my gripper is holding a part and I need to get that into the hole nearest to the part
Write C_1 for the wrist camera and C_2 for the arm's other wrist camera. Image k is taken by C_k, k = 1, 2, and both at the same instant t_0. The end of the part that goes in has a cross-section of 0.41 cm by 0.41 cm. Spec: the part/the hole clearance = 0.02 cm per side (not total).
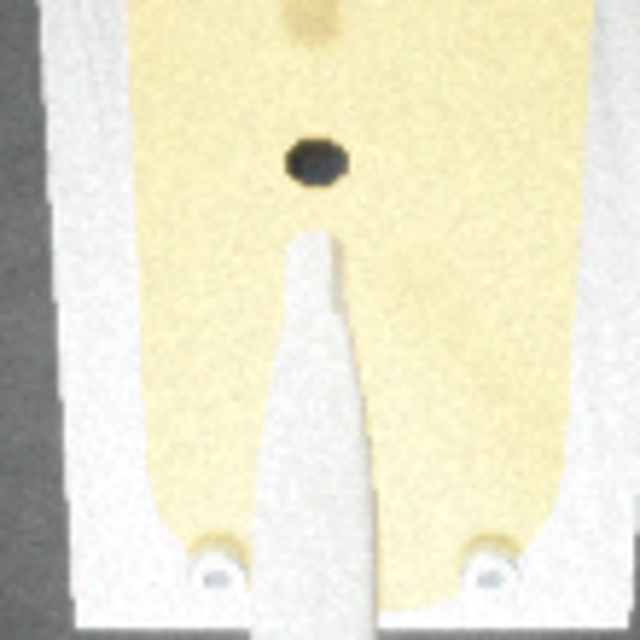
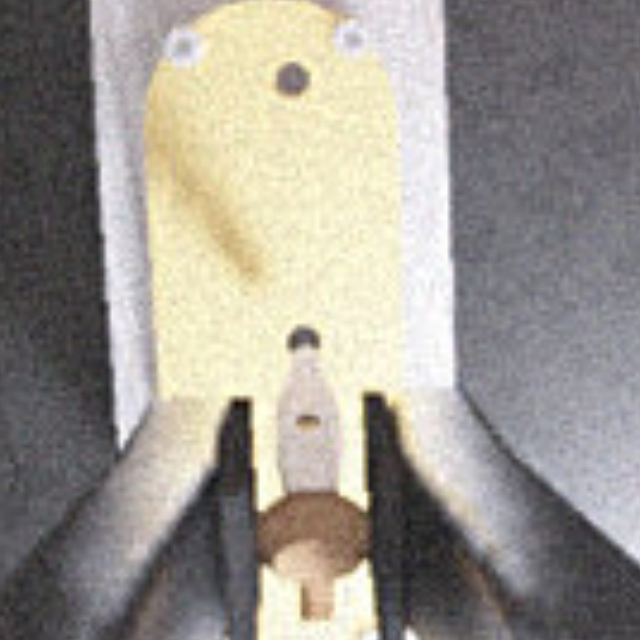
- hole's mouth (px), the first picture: [316, 162]
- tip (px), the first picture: [316, 253]
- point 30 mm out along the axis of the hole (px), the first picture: [316, 472]
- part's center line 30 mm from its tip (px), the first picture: [316, 601]
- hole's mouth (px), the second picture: [303, 341]
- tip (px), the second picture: [304, 362]
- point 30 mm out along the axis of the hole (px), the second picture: [307, 411]
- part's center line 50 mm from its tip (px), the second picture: [311, 508]
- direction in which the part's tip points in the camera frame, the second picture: [-0.04, -0.17, 0.98]
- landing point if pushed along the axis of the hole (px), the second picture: [303, 341]
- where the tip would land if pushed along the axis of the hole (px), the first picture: [316, 162]
